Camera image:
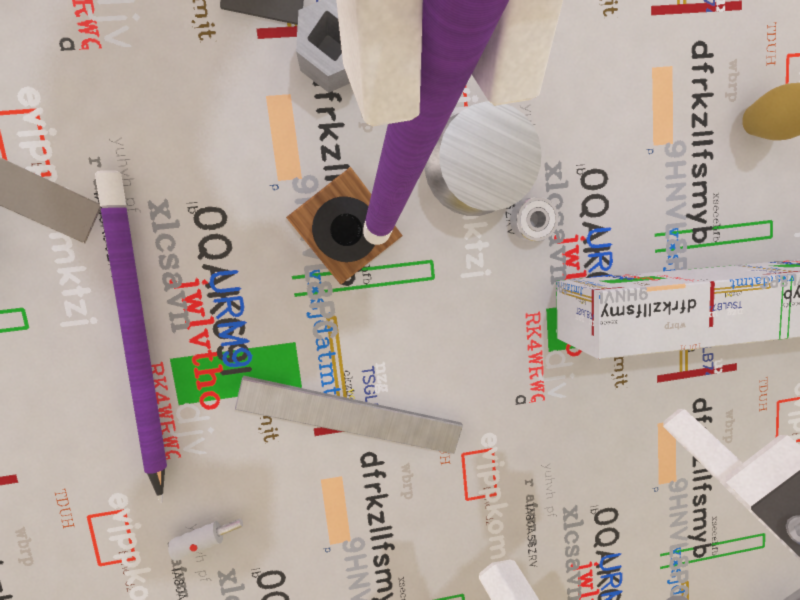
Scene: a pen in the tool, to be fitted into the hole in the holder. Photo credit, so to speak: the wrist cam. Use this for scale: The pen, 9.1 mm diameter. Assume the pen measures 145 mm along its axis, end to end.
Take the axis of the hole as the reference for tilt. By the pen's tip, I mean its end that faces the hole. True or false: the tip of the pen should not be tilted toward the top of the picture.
False
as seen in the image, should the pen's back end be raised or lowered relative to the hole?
it should be lowered.
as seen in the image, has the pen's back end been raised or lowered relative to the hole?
it's been raised.
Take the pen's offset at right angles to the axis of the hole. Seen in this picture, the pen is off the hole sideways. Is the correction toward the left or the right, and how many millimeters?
Toward the left, 10 mm
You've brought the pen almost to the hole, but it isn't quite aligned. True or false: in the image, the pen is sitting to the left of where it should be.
False
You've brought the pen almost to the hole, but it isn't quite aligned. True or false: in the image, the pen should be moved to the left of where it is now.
True
